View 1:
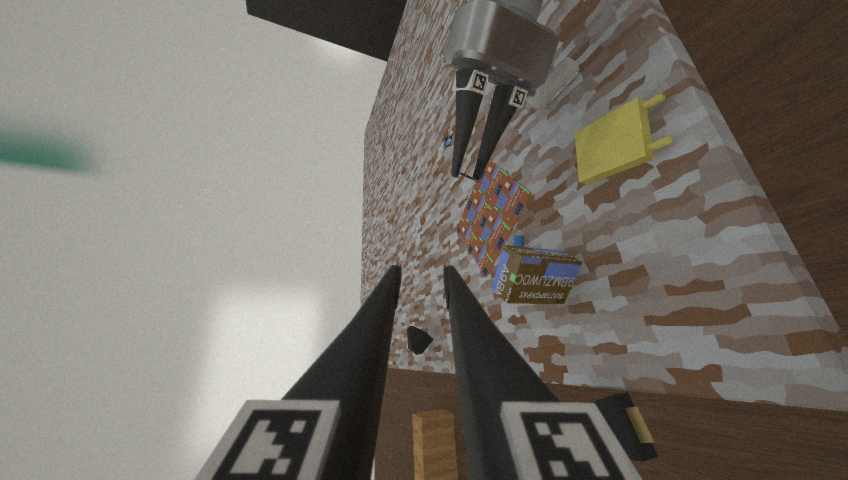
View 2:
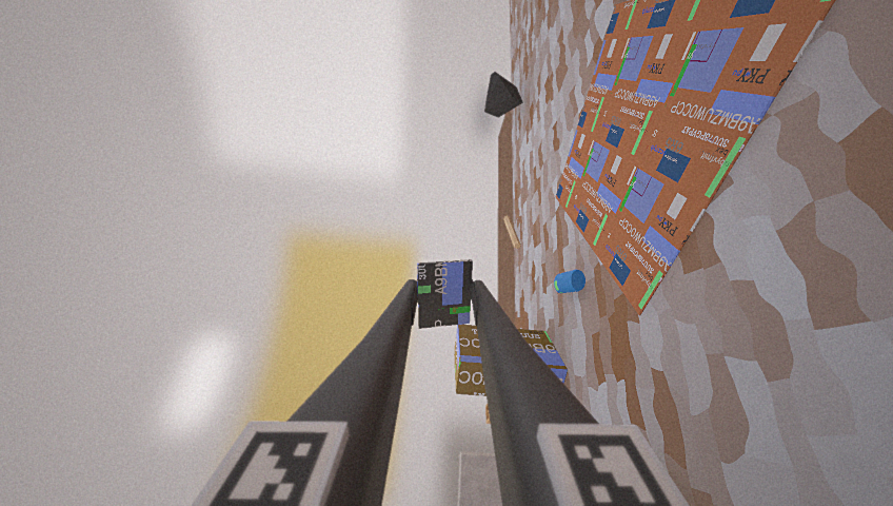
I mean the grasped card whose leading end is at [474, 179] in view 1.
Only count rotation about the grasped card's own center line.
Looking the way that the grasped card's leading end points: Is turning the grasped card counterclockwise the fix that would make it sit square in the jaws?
no
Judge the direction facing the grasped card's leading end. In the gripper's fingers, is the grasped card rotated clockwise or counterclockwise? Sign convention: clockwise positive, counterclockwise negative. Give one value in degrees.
11
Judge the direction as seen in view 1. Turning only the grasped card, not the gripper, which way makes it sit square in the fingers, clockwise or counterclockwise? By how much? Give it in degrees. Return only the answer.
11° counterclockwise
